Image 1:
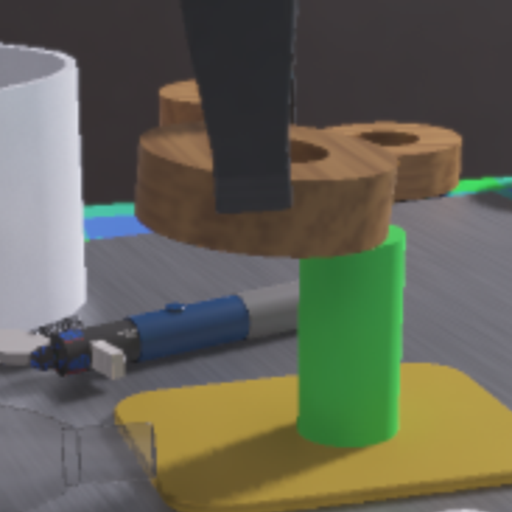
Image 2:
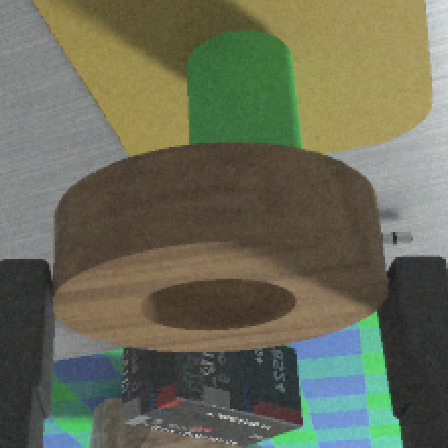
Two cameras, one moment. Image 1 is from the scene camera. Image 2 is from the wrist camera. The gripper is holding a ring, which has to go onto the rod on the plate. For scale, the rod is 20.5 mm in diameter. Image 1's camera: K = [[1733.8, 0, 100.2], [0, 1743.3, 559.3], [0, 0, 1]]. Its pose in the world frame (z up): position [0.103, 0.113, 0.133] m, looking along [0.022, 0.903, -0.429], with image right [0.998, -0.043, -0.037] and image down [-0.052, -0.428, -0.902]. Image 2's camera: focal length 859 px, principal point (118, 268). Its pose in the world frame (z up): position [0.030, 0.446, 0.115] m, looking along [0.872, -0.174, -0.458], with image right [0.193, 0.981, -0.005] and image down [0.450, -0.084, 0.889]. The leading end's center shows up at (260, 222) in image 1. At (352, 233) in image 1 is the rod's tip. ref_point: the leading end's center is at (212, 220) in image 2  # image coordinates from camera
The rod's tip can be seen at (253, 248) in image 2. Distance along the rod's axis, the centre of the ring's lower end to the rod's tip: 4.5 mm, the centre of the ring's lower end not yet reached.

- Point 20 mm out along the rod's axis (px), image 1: (355, 129)
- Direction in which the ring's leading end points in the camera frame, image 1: [-0.06, 0.90, 0.43]
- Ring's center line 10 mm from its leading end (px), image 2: (215, 281)
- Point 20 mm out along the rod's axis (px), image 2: (261, 356)
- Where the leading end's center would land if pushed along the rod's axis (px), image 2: (211, 195)
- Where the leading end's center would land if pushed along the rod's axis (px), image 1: (260, 245)
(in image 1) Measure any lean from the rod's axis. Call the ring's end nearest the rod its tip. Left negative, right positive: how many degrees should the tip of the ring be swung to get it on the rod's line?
5.7°
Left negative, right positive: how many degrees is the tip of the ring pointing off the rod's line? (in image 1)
-5.7°
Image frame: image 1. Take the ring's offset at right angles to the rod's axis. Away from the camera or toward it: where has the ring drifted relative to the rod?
Toward it
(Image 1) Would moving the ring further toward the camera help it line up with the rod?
No
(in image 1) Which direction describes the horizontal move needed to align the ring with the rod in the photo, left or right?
Right
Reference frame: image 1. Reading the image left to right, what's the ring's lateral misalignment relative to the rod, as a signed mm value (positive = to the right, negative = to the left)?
-17.6 mm
